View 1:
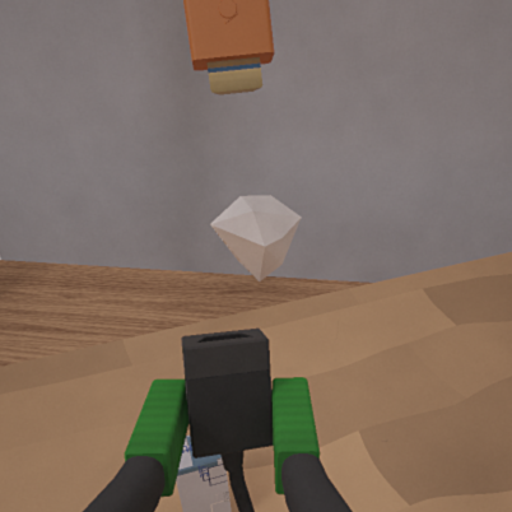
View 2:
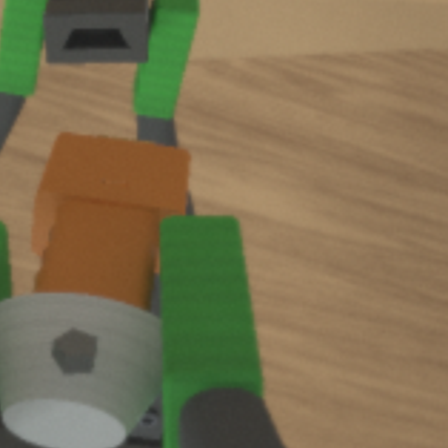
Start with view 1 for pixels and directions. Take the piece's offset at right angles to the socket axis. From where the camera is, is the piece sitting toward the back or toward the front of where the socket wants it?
back
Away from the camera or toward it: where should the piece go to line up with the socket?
Toward it
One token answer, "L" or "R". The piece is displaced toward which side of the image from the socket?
R
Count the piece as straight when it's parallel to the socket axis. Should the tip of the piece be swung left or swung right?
It should be swung left.
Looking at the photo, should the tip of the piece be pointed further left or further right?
It should be pointed further left.
